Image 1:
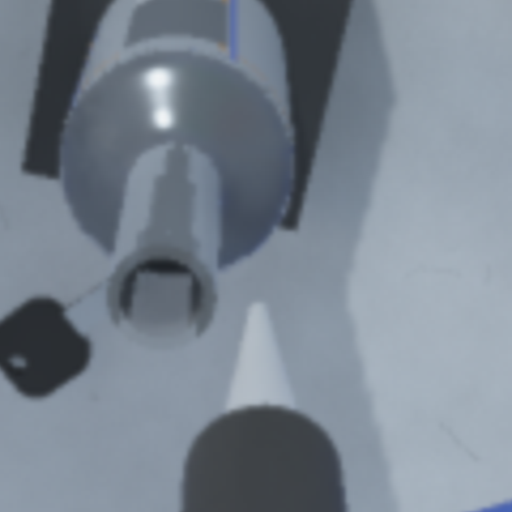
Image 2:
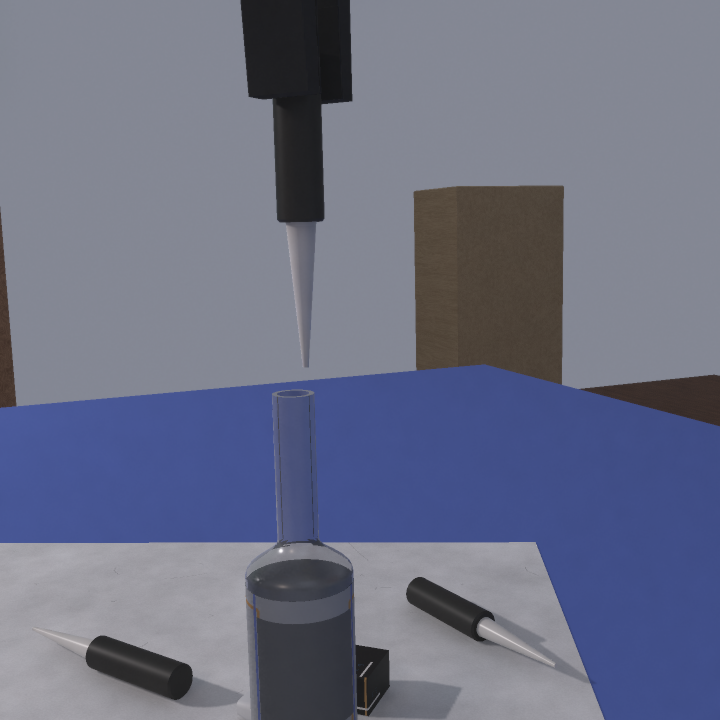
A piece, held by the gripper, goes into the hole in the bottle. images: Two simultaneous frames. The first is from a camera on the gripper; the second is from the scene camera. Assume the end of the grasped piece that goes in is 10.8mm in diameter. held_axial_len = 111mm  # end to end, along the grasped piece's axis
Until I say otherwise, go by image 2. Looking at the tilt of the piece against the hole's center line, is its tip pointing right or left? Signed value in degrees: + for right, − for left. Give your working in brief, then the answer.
Tip at [305, 367]
50 mm back along its center line: [301, 226]
If it were straight, that would be at [301, 226]
The difference has a component of 0.0 px right
At about 2.85 px/mm, that's 0.0 / 2.85 = 0.0 mm
Its rear end leans asin(0.0 / 50) = 0° that way
=> 0

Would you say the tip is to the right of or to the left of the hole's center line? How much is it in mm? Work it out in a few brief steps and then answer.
Tip at [305, 367], hole at [293, 393]
Gap along the axis ≈ 7.2 mm
Pushed straight in, it lands at [306, 386]
Its miss has a component of 13.5 px right
Scale that way ≈ 2.83 px/mm
Offset = 13.5 / 2.83 = 4.8 mm
=> right, 4.8 mm

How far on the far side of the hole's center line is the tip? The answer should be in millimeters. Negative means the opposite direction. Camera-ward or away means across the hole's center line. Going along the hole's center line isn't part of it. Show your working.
Image 2: tip at [305, 367], hole at [293, 393]
Image 1: tip at [258, 310], hole at [161, 298]
Let g be the gap along the axis, d the offset away from image 2's camera, and s the offset to the right in image 2
s ≈ 4.8 mm
In image 2 it looks 9.2 mm out along the axis: 0.98 g + 0.18 d = 9.2
In image 1 it looks 12.6 mm across the axis (right is positive): 0.84 d + 0.54 s = 12.6
Solving: g = 7.2 mm, d = 11.9 mm
=> 11.9
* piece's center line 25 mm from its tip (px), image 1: [260, 380]
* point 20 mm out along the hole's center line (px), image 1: [155, 351]
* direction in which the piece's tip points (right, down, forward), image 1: [-0.01, -0.43, 0.90]
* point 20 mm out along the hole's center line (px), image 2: [291, 336]
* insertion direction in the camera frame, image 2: [0.02, 0.99, 0.14]
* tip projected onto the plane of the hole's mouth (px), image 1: [258, 292]
